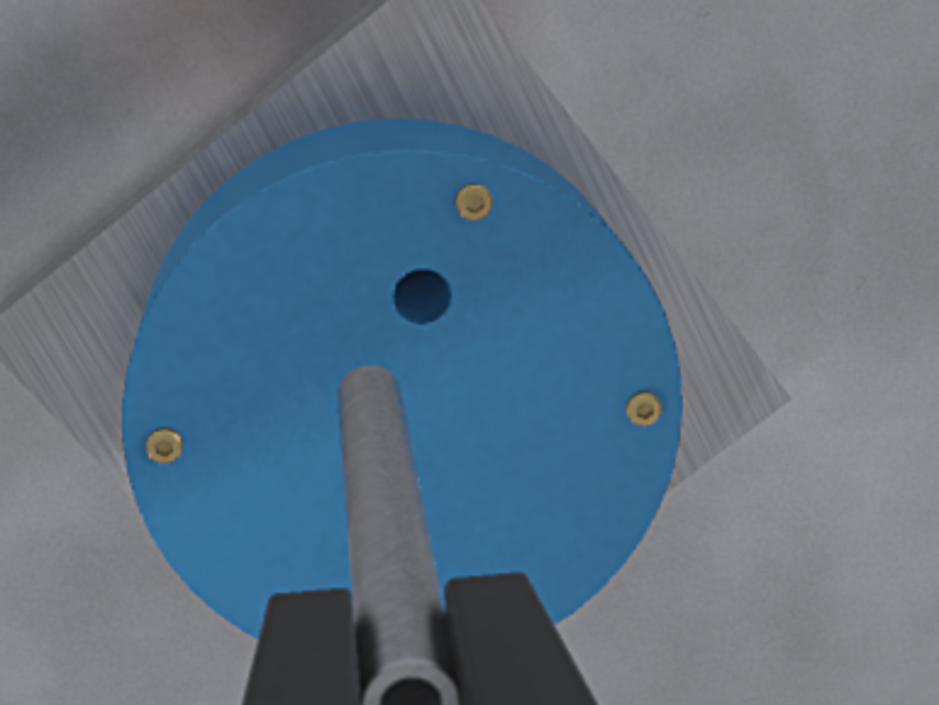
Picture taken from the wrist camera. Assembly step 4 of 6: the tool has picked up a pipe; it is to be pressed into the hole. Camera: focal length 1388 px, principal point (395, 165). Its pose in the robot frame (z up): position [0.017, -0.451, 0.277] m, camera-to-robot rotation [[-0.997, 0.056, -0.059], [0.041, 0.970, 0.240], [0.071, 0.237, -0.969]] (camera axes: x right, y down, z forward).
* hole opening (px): (422, 297)
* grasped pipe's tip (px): (369, 396)
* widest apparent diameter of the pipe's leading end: 65 px
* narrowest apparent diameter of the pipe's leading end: 60 px
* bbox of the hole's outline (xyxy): [393, 269, 451, 324]
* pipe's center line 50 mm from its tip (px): (401, 632)
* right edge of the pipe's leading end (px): (401, 389)
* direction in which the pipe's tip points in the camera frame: [-0.07, -0.24, 0.97]
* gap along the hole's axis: 81 mm
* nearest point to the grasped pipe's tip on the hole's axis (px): (481, 513)
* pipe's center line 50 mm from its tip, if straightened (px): (401, 632)
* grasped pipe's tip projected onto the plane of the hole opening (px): (345, 213)

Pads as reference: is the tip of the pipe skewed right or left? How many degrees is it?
0°

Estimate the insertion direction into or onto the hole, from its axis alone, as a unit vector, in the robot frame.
[0.00, 0.00, -1.00]

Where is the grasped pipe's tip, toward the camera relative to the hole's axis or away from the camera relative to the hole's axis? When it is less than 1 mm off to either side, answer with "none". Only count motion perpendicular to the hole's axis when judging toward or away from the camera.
toward

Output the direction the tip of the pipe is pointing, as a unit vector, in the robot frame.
[0.00, 0.00, -1.00]

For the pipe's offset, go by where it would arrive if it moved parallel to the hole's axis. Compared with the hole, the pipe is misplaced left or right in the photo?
Left

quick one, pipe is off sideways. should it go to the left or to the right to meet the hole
to the right

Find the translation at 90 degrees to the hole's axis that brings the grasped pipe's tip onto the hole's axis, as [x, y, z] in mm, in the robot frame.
[-13.0, 16.4, 0.0]

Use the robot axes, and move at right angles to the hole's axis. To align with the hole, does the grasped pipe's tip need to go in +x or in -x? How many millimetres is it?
-x, 13 mm

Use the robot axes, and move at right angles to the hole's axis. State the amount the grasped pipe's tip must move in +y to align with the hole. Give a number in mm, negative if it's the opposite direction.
16
